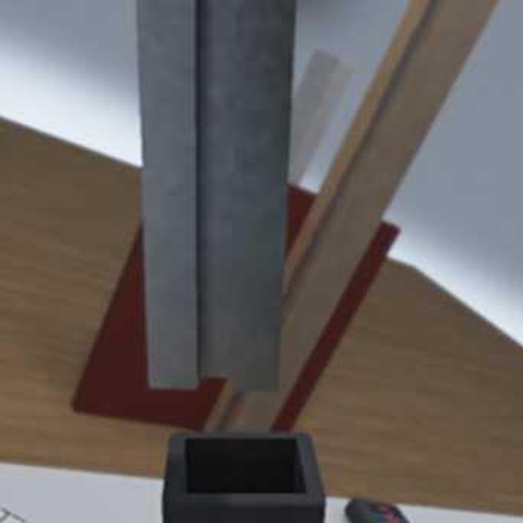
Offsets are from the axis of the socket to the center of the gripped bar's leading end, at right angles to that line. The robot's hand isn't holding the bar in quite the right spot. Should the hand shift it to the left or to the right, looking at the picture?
It should shift it to the right.
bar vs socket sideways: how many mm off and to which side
4.2 mm, left
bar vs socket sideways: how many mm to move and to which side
4.2 mm, right
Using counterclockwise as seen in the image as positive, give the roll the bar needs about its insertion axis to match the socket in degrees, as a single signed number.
4
